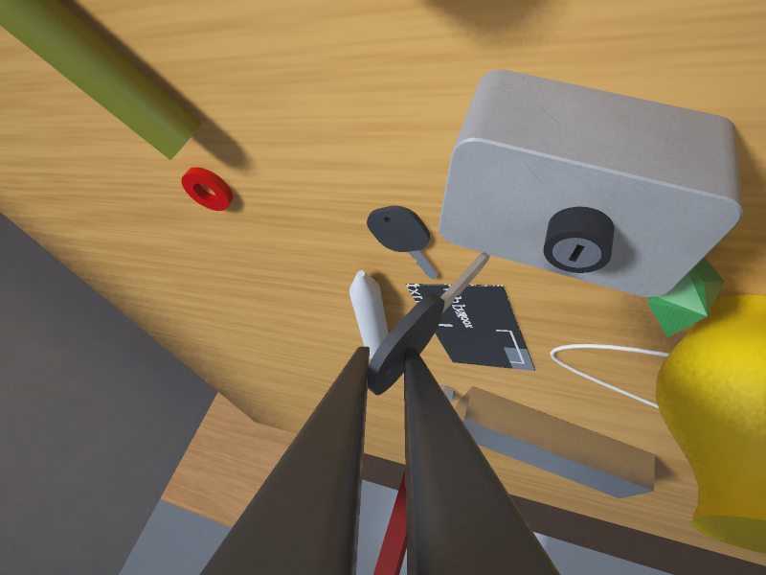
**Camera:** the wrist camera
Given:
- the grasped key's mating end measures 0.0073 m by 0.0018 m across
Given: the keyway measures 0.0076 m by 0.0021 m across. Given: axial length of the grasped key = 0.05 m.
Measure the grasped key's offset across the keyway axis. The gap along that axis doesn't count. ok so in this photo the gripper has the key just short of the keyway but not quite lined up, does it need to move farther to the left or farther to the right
farther to the right
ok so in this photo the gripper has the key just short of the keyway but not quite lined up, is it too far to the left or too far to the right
too far to the left
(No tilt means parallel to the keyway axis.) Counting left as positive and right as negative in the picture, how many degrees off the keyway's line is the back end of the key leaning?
22°
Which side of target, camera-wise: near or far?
Near.
